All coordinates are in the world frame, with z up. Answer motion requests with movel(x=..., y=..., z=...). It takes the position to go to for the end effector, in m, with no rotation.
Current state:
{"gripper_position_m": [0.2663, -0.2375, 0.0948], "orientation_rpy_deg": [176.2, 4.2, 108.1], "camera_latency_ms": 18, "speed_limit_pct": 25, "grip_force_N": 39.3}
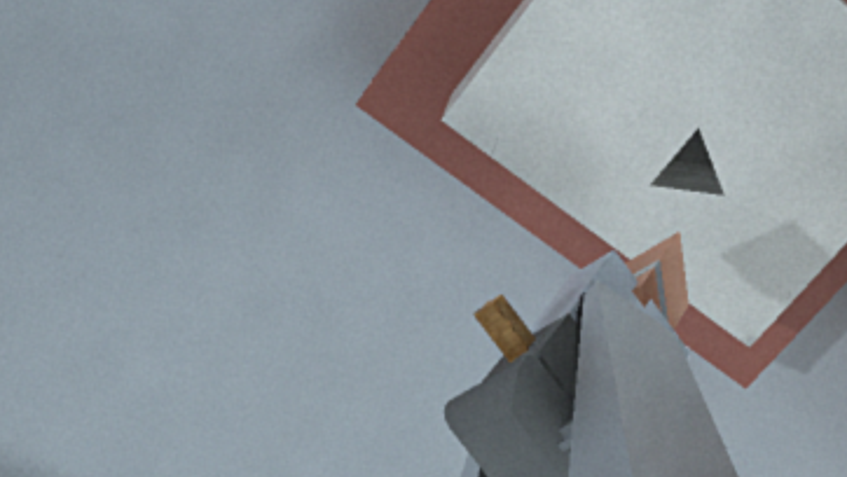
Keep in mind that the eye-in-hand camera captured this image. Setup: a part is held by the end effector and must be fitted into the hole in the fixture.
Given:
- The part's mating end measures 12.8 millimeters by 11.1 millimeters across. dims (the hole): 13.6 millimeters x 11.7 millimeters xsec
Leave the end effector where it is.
movel(x=0.2663, y=-0.2375, z=0.0948)
